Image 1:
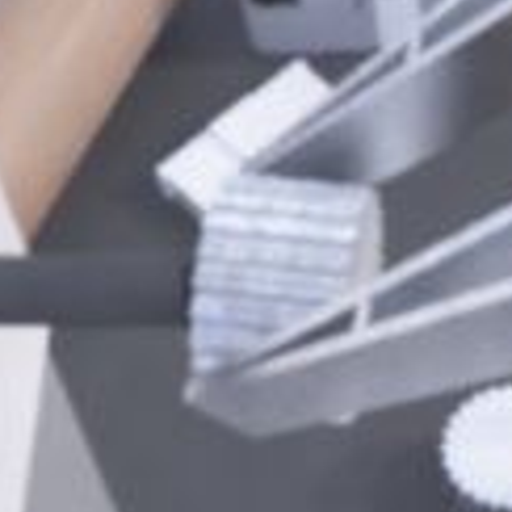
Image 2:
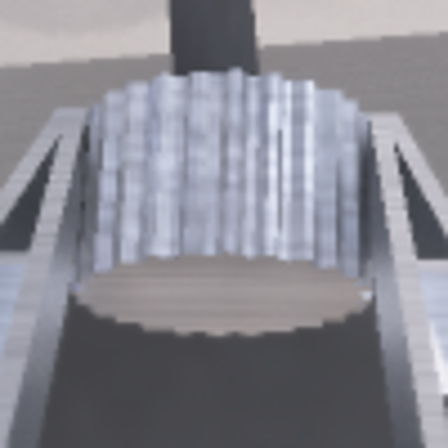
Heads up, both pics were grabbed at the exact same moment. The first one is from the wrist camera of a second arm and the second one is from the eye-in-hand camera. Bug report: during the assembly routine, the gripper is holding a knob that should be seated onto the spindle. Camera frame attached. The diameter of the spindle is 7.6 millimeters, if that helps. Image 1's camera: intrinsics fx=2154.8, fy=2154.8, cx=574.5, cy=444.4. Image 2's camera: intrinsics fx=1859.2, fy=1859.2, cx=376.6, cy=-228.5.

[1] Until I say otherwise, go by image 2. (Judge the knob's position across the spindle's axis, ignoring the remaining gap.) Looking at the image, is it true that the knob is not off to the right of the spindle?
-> No
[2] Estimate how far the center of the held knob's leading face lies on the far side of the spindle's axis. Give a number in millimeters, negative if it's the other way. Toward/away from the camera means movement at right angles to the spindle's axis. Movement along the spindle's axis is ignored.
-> 1.2
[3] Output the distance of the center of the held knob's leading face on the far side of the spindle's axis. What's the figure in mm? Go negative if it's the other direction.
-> 1.2
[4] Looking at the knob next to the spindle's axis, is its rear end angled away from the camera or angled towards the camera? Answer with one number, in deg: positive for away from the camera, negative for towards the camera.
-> 1
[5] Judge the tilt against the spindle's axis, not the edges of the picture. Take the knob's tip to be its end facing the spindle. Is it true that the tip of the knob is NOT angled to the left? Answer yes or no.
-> yes
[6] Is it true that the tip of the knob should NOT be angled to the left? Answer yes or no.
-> no
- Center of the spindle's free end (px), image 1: [193, 291]
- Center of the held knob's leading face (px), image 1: [219, 290]
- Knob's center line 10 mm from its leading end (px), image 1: [314, 301]
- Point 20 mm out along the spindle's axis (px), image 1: [386, 292]
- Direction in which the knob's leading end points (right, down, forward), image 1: [-0.99, -0.11, 0.04]
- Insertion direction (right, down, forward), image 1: [-1.00, 0.00, 0.01]
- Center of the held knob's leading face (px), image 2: [229, 124]
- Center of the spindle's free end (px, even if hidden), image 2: [217, 93]
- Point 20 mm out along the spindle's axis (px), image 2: [236, 322]
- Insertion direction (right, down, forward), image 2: [-0.12, -0.84, 0.53]
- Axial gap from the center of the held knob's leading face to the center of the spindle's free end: 2.4 mm
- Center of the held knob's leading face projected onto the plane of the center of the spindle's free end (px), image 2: [227, 98]
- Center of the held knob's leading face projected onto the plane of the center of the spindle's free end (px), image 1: [195, 290]
